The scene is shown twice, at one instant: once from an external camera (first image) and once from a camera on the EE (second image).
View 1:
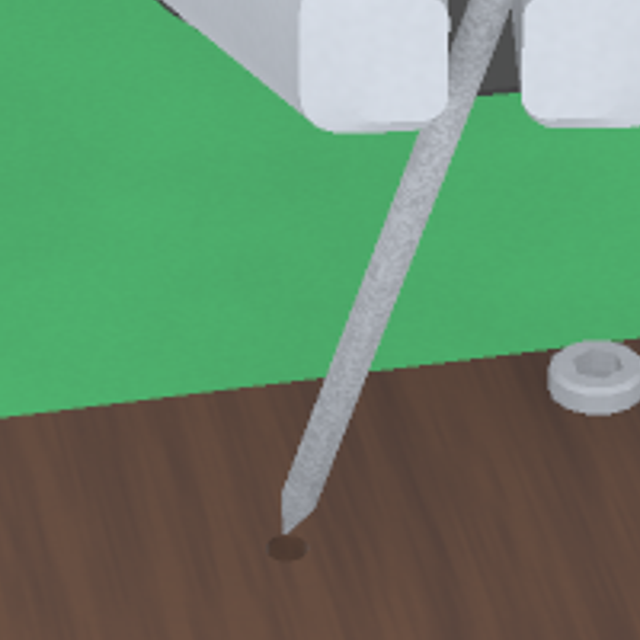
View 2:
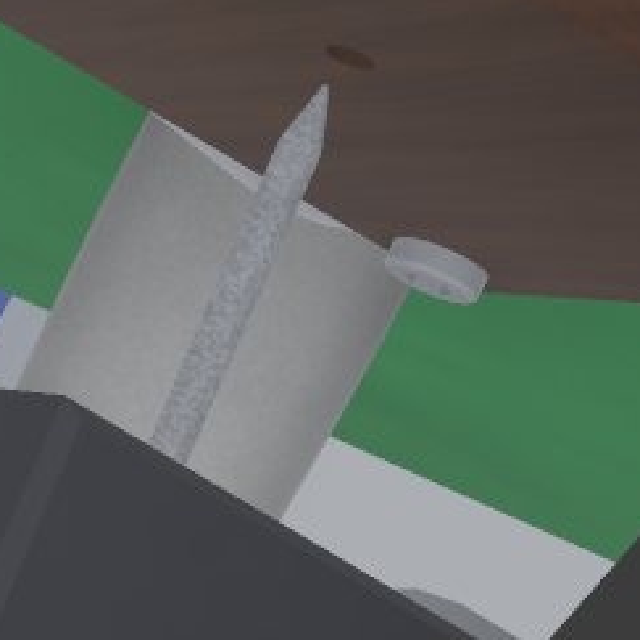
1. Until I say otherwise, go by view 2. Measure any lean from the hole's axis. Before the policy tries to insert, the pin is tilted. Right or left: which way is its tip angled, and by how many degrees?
Left, 3.8 degrees

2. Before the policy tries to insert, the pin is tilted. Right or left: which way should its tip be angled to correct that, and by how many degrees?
Right, 3.8 degrees

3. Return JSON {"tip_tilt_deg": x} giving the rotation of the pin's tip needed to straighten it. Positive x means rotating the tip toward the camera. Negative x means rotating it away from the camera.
{"tip_tilt_deg": -18.8}
